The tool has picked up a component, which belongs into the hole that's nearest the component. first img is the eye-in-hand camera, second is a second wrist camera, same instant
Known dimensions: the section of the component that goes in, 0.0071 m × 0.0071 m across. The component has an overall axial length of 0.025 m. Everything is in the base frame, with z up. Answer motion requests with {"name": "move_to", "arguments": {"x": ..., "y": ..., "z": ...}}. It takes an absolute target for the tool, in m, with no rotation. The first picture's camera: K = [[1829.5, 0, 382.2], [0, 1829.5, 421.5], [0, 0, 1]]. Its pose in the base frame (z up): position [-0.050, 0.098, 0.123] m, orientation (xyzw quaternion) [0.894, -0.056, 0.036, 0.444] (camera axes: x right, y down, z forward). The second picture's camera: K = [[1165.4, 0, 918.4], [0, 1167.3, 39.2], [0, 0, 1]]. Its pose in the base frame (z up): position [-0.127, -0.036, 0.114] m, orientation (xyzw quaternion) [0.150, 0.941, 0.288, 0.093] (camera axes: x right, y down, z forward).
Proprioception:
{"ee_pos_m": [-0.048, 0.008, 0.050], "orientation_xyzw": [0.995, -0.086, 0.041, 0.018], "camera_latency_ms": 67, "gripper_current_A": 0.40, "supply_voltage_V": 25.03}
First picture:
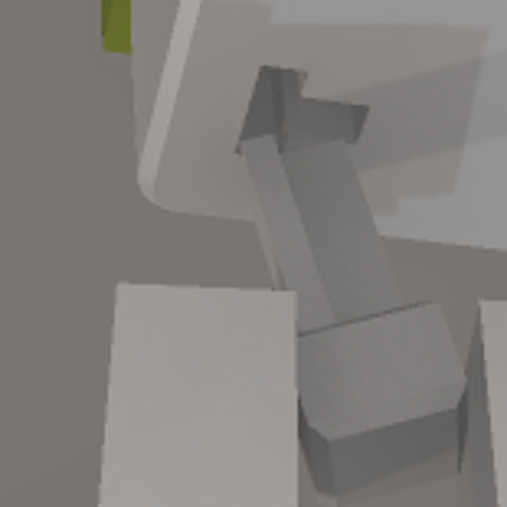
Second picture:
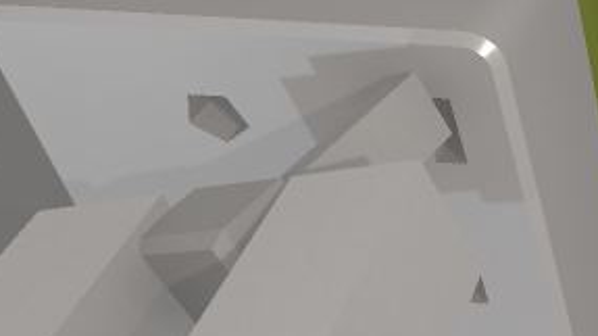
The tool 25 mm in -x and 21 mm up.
{"name": "move_to", "arguments": {"x": -0.073, "y": 0.008, "z": 0.071}}

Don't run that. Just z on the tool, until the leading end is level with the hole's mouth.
{"name": "move_to", "arguments": {"x": -0.048, "y": 0.008, "z": 0.049}}
